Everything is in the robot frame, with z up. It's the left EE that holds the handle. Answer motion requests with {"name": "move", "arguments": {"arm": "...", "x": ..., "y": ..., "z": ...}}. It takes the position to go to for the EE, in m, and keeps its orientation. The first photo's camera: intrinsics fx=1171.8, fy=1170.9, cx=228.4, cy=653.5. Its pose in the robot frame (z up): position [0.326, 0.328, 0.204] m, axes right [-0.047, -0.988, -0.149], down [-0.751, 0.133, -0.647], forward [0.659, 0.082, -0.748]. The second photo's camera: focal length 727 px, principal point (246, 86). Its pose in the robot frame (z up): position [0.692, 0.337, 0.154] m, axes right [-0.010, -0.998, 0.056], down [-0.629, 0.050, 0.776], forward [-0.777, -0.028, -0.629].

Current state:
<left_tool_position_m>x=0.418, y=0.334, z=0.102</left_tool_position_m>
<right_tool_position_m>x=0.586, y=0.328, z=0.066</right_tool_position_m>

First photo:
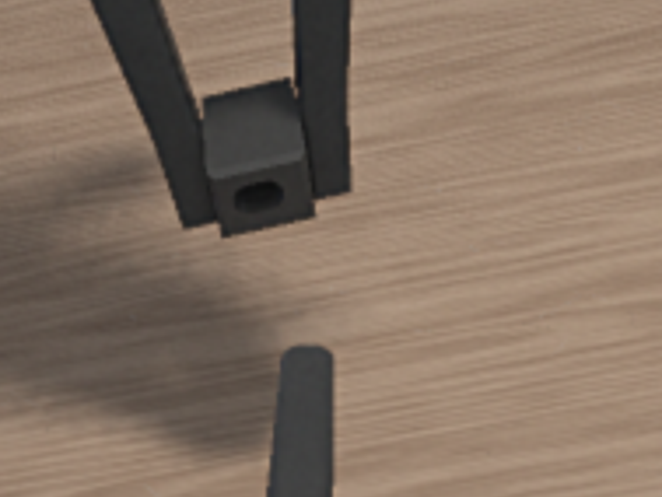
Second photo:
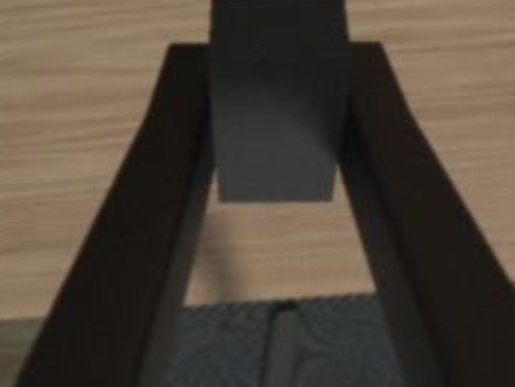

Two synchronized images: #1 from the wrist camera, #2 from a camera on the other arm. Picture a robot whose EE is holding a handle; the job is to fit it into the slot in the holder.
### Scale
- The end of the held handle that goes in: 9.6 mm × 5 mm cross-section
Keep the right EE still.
{"name": "move", "arguments": {"arm": "right", "x": 0.586, "y": 0.328, "z": 0.066}}

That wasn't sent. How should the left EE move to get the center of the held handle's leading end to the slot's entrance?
{"name": "move", "arguments": {"arm": "left", "x": 0.480, "y": 0.339, "z": 0.100}}
